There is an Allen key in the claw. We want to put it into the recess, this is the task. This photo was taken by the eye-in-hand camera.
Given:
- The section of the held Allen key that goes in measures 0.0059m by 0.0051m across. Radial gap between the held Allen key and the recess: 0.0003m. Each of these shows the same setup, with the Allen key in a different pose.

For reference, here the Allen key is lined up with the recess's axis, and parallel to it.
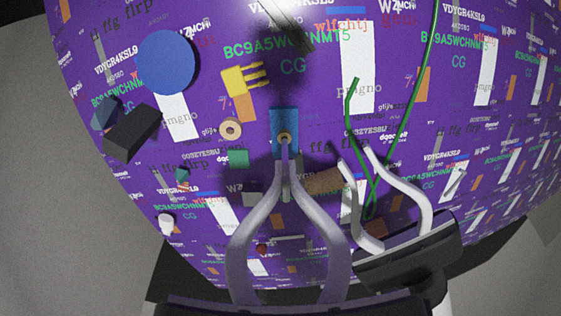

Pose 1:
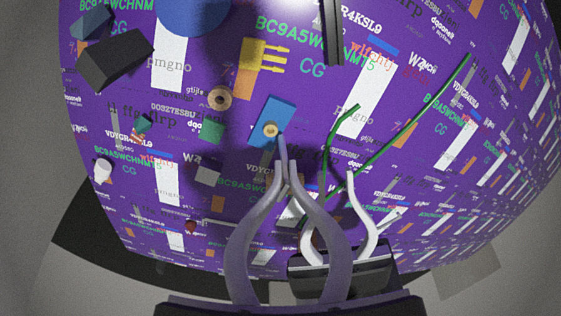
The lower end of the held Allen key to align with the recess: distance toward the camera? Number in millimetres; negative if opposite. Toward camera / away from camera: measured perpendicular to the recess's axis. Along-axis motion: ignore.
4.8

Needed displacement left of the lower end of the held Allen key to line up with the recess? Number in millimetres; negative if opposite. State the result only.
8.8

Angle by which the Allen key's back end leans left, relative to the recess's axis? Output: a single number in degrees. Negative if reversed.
-3
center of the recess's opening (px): (270, 131)

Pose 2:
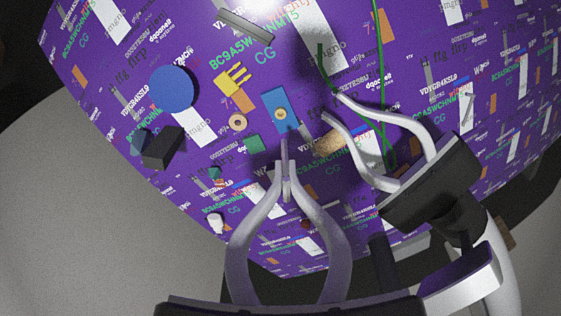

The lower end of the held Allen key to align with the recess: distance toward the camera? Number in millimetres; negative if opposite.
3.2

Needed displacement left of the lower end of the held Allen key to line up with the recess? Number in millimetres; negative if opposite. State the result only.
2.6

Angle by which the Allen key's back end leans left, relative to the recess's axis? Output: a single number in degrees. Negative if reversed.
-1
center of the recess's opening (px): (280, 114)

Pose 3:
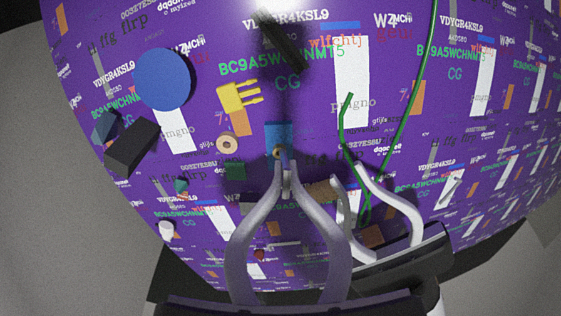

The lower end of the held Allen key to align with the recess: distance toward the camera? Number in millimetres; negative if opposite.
-3.8

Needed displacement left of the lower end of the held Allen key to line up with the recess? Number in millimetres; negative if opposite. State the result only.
2.3

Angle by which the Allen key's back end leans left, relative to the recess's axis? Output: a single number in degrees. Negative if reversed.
-3
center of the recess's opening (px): (279, 153)

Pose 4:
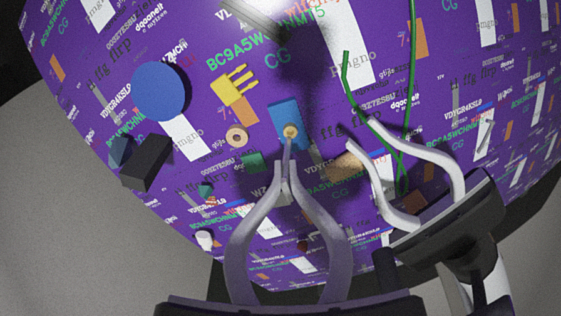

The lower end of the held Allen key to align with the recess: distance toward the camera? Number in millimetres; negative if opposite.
5.2

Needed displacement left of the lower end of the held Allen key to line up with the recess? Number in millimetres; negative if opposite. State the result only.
-1.9

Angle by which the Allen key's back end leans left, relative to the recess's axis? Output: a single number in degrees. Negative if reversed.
6
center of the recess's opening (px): (290, 132)

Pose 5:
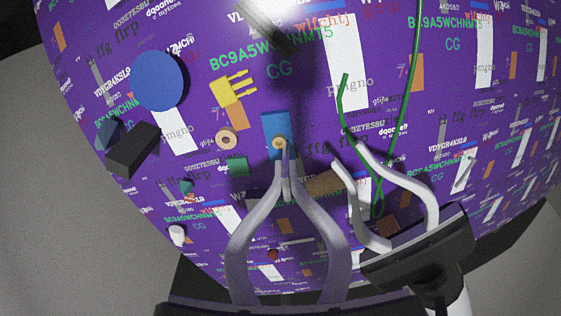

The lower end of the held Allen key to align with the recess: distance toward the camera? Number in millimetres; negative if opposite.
0.2

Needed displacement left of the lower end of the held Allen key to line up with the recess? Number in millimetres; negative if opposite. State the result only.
6.3

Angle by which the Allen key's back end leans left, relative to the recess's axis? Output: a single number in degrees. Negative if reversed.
2
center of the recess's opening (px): (279, 143)

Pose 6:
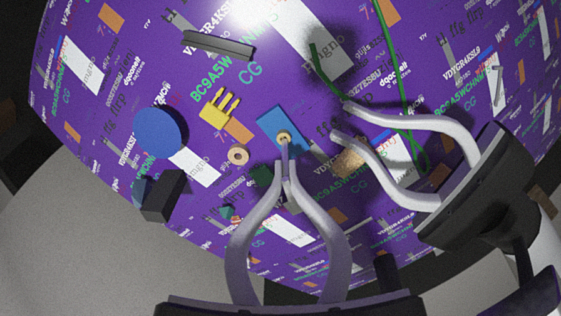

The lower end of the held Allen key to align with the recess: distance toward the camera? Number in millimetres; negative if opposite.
1.3

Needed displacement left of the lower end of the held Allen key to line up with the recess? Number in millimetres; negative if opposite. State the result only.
0.8

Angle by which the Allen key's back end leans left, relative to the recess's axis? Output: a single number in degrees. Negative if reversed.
0
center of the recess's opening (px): (283, 139)

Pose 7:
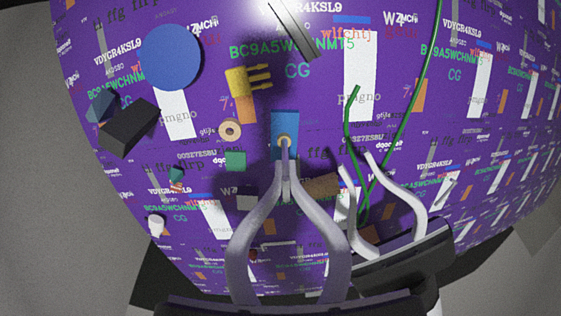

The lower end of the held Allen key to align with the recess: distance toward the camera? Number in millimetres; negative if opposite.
-2.7

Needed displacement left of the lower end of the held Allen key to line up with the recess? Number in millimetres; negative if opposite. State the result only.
0.4

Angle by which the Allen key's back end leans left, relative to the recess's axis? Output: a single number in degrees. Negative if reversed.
2
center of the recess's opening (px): (284, 142)
